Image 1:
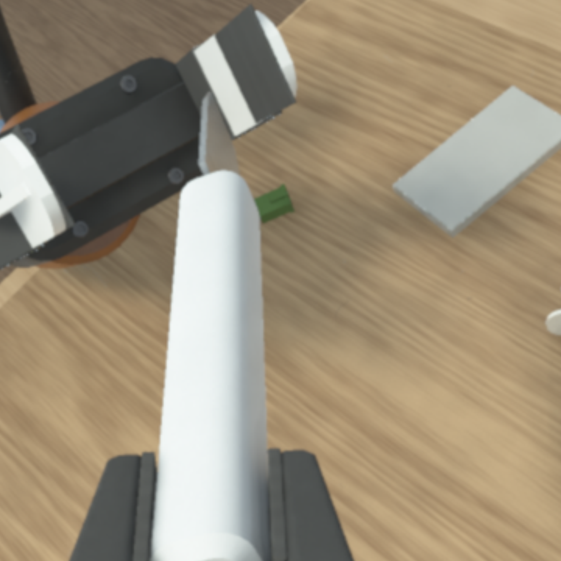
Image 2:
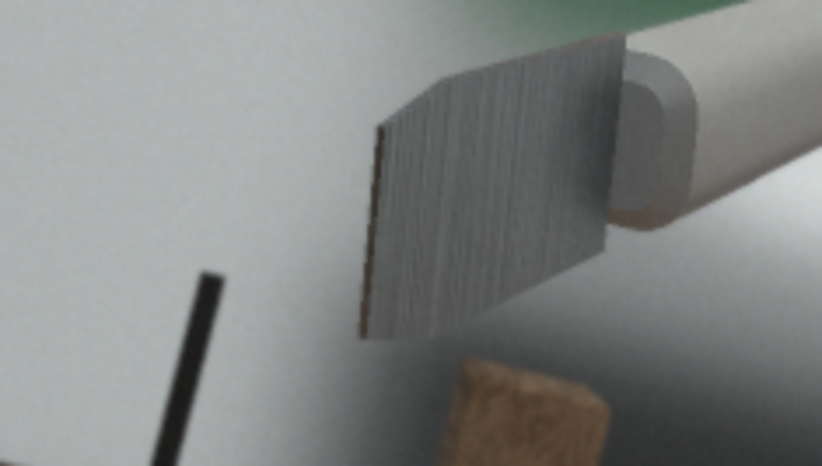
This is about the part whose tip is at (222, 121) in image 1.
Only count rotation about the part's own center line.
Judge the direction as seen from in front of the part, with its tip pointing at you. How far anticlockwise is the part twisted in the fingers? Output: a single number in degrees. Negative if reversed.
-20
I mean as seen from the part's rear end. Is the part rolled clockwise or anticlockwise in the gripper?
Anticlockwise
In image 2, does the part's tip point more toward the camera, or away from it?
Toward
